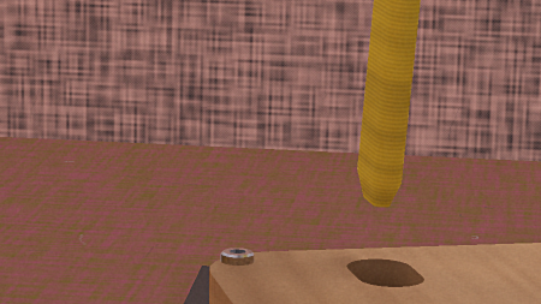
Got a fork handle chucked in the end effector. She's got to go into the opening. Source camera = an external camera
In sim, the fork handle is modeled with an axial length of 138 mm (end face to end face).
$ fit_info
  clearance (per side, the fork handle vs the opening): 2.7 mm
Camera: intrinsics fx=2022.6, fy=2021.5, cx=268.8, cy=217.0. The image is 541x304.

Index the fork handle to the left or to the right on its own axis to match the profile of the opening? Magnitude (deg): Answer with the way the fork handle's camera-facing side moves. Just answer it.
left, 4 deg
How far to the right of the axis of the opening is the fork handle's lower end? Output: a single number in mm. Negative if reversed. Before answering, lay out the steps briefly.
Leading end at (376, 201), opening at (385, 272)
Gap along the axis ≈ 10.3 mm
Pushed straight in, it lands at (374, 265)
Its miss has a component of 11.1 px to the left
Scale that way ≈ 6.47 px/mm
Offset = 11.1 / 6.47 = 1.7 mm
Answer: -1.7
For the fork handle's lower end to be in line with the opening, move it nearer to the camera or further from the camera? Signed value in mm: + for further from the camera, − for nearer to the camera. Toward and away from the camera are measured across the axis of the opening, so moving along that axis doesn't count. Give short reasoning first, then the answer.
Leading end at (376, 201), opening at (385, 272)
Gap along the axis ≈ 10.3 mm
Pushed straight in, it lands at (374, 265)
Its miss has a component of 6.5 px further from the camera
Scale that way ≈ 1.64 px/mm
Offset = 6.5 / 1.64 = 4.0 mm
Answer: -4.0
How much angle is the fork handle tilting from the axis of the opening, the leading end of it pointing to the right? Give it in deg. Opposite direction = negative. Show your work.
Leading end at (376, 201)
20 mm back along its center line: (389, 74)
If it were straight, that would be at (381, 73)
The difference has a component of 8.2 px to the right
At about 6.58 px/mm, that's 8.2 / 6.58 = 1.2 mm
Its rear end leans asin(1.2 / 20) = 3° that way, so its leading end points to the left
Answer: -3
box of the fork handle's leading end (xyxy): [363, 195, 389, 207]
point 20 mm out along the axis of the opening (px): (389, 145)
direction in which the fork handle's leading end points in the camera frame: [-0.08, 0.96, 0.28]
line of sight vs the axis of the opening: 75 deg
